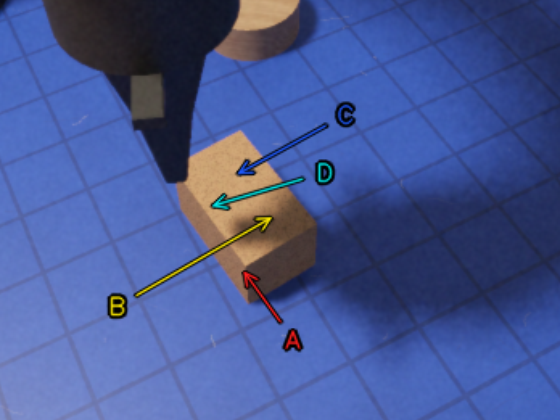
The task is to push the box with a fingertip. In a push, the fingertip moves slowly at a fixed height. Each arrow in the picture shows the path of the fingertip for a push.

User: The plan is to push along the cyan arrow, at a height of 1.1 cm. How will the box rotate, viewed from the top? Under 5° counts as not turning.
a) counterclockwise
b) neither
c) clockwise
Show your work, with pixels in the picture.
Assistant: The push goes from [302, 179] to [213, 205].
In the picture, it goes mostly left.
The center of mass is at [244, 215]. Projected to the push's height, it's at [245, 224].
The push's line passes above the center of mass.
Pushing left, above the center of mass, turns it counterclockwise.
Answer: a
